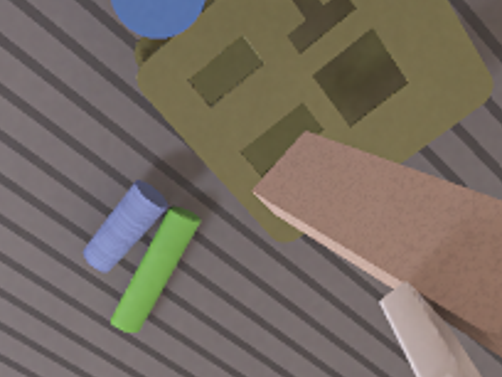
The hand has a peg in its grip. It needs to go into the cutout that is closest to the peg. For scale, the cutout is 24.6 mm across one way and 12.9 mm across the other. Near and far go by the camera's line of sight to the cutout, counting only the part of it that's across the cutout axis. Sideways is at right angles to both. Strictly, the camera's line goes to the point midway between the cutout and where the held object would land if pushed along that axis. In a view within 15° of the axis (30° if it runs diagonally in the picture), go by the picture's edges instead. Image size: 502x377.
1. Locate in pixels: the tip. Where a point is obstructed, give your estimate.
(287, 171)
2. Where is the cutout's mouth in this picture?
(226, 72)
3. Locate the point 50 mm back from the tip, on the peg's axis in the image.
(390, 221)
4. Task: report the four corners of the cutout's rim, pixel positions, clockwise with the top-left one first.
(189, 80), (242, 36), (263, 63), (211, 106)
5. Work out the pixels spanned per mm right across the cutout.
2.8
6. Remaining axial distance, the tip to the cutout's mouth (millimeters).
Can't tell exactly from this far: probably 77 to 106 mm. A closer look would help.
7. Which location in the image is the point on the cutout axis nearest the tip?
(267, 162)
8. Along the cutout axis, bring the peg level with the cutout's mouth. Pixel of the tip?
(241, 79)
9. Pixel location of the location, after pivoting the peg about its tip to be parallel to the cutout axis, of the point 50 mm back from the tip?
(335, 268)
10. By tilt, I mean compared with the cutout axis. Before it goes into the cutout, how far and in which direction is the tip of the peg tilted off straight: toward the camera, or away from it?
4° away from the camera
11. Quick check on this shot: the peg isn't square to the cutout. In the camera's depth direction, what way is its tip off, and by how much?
Away from the camera, 4°
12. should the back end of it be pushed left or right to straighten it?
left
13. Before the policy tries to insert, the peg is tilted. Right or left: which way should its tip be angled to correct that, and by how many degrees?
Right, 17 degrees
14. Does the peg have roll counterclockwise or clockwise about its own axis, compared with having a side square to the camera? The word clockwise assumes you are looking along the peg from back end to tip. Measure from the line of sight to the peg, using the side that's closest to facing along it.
clockwise
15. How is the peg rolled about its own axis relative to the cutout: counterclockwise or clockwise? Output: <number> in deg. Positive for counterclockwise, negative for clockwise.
4
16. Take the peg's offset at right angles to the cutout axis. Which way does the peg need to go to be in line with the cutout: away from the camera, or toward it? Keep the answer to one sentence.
It needs to go toward the camera.
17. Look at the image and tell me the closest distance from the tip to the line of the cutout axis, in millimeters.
6.3 mm
